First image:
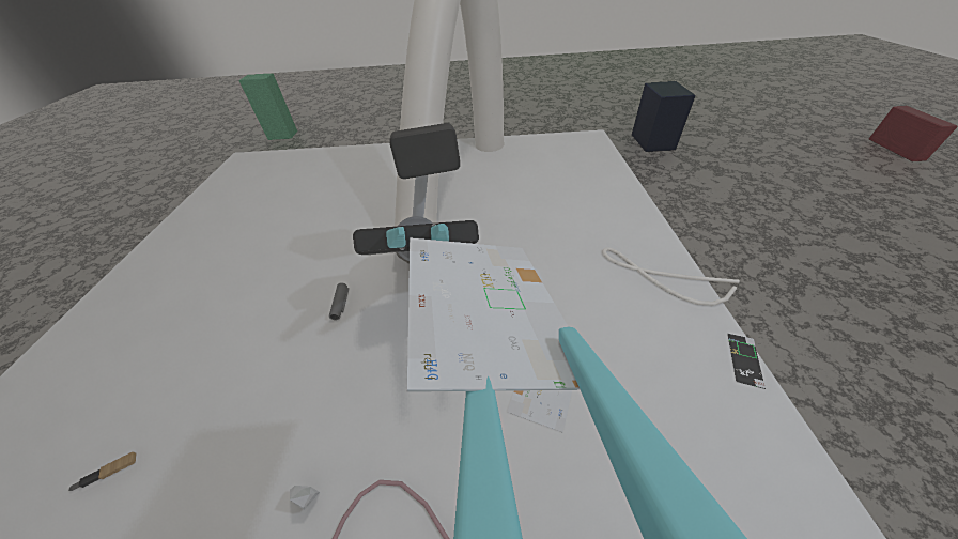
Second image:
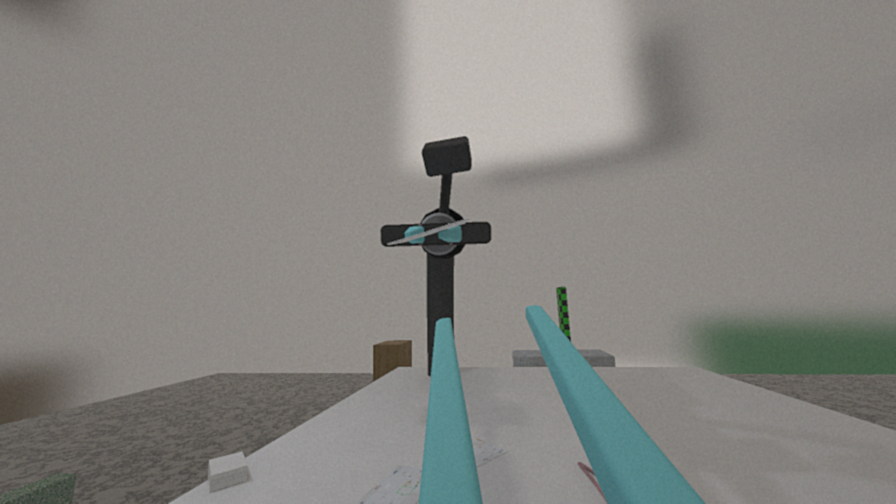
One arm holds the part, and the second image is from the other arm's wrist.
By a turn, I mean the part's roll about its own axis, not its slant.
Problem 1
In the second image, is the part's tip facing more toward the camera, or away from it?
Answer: toward
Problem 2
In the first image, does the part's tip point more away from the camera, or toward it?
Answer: away
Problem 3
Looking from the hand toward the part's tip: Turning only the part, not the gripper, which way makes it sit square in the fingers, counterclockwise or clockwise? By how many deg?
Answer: 15.5° counterclockwise
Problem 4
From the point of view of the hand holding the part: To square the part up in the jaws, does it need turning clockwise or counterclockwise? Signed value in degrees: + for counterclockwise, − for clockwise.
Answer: 15.5
